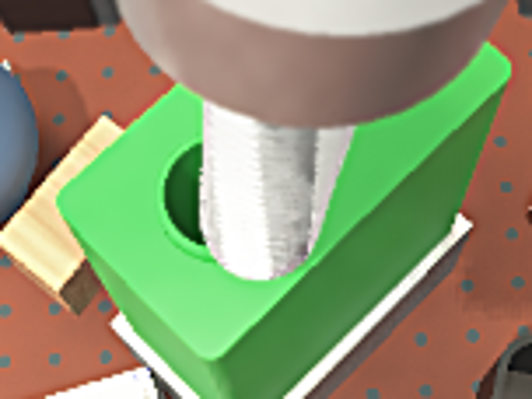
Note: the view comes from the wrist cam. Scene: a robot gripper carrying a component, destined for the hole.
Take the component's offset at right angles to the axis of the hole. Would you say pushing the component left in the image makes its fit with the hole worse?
No

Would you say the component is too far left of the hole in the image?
No

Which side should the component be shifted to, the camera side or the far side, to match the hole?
The far side, 9.3 mm.

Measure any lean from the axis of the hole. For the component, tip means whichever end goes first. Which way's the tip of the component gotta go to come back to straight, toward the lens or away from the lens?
Toward

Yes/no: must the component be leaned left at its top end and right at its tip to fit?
yes

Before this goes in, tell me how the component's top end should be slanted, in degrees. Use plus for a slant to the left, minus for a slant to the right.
+5°

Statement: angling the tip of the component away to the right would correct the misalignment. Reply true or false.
true
